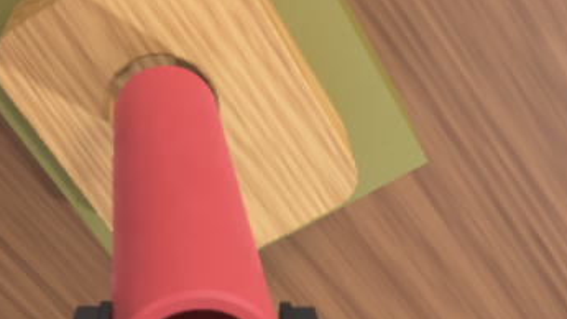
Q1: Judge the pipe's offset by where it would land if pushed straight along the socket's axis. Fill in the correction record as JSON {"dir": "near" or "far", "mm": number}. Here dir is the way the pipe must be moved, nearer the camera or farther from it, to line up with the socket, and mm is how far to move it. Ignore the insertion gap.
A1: {"dir": "far", "mm": 3}
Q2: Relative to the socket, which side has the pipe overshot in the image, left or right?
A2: Right
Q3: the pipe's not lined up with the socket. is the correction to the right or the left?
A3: to the left
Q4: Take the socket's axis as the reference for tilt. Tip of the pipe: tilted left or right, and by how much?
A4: Left by 3.7°
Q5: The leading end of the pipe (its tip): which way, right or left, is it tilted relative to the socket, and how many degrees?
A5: Left, 3.7°
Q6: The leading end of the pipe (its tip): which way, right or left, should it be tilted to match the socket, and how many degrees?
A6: Right, 3.7°
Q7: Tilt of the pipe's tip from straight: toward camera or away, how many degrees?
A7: Away, 5.3°
